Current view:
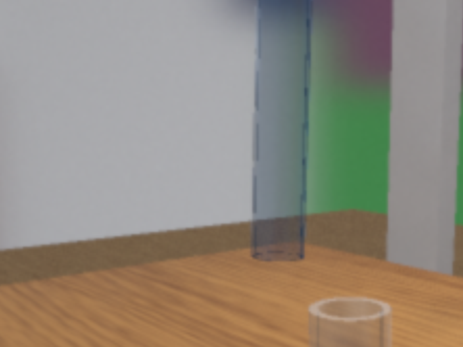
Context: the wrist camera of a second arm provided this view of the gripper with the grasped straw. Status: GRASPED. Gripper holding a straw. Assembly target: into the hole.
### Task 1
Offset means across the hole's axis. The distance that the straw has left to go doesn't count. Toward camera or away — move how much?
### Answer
13 mm toward the camera.

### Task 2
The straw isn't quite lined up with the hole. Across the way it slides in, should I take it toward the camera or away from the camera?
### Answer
toward

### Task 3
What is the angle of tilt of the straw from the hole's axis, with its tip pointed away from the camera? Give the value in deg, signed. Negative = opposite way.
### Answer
-1

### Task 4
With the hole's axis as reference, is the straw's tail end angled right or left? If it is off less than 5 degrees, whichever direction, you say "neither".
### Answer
neither

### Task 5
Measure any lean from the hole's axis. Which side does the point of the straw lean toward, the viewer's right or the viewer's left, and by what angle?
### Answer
The viewer's left, 2°
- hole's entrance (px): (350, 308)
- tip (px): (277, 256)
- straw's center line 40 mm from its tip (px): (282, 53)
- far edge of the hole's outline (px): (348, 299)
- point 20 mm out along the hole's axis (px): (350, 201)
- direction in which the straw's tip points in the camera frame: [-0.04, 0.99, 0.14]
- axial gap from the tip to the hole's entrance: 0.007 m
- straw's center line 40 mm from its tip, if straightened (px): (274, 52)
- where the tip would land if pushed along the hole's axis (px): (278, 291)
